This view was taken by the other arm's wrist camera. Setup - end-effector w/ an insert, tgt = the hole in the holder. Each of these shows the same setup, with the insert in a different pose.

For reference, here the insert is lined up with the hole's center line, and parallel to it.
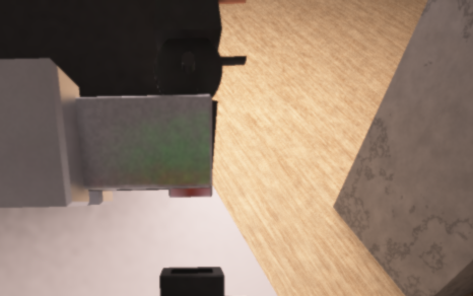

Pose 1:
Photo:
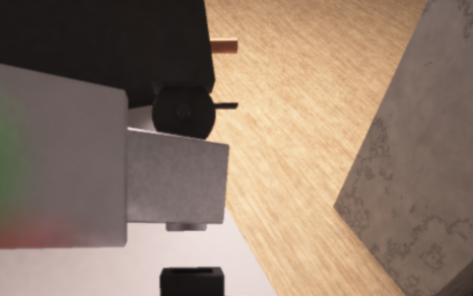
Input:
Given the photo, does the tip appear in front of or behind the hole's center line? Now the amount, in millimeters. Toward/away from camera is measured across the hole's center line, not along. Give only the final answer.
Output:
4 mm behind
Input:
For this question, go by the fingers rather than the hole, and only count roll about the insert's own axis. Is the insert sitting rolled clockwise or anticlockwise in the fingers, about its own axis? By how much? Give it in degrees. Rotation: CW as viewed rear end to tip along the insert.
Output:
29° clockwise
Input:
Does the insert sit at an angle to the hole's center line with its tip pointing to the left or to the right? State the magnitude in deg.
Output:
0°

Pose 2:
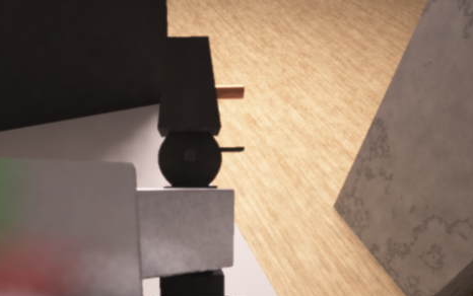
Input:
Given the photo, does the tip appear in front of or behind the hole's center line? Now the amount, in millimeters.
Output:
0 mm
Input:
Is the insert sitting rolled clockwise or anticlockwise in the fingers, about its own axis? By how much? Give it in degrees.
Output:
32° clockwise
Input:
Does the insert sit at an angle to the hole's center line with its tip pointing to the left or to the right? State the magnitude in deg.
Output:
0°

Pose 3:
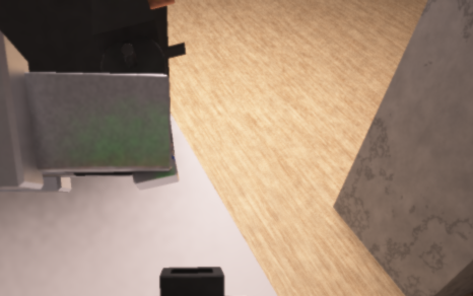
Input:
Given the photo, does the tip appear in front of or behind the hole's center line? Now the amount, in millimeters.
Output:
0 mm
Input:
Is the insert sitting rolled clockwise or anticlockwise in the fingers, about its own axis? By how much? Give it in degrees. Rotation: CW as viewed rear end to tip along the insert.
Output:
7° clockwise
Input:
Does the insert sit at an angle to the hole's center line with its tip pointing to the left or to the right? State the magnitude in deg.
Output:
10° right

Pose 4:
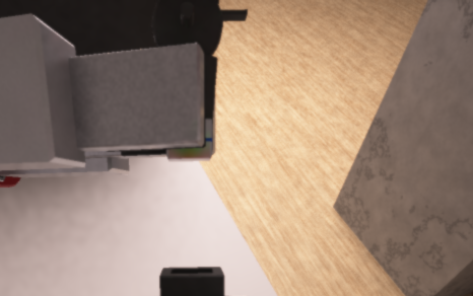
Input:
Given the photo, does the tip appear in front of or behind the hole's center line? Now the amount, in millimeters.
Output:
0 mm
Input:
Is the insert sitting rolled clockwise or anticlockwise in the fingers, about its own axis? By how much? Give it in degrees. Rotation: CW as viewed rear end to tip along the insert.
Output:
13° anticlockwise
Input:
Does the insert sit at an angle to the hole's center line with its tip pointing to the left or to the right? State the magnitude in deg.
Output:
0°

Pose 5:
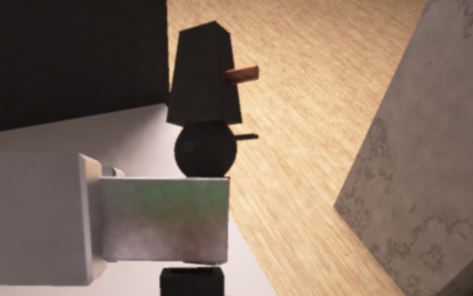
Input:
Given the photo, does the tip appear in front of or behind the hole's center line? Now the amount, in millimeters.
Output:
0 mm
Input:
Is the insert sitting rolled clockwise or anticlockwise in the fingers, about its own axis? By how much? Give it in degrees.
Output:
32° clockwise
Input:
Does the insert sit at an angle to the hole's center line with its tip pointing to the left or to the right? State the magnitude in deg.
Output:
0°

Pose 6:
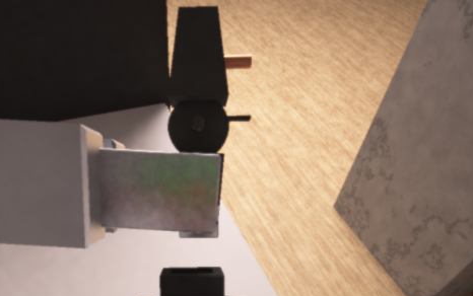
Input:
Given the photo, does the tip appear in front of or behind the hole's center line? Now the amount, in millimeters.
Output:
7 mm behind
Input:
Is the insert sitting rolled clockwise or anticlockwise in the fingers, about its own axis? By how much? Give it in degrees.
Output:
0°
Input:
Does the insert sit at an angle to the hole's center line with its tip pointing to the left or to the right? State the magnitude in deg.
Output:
1° left

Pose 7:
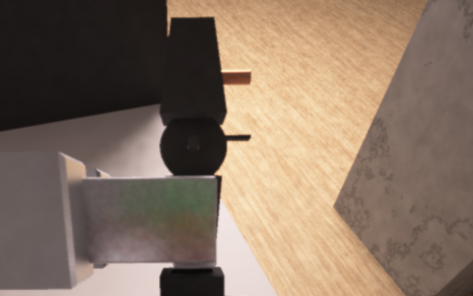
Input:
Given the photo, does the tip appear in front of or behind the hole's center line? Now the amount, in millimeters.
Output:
5 mm in front
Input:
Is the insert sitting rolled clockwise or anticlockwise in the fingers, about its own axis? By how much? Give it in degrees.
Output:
0°
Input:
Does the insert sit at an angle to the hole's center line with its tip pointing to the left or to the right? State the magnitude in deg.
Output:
0°
